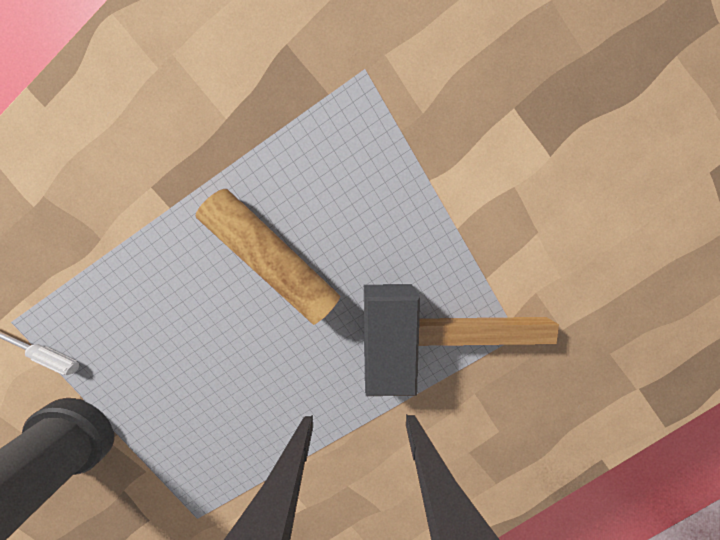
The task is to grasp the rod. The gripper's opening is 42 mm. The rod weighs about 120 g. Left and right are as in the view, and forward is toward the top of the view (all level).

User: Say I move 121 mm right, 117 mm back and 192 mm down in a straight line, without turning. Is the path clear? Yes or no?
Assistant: Yes
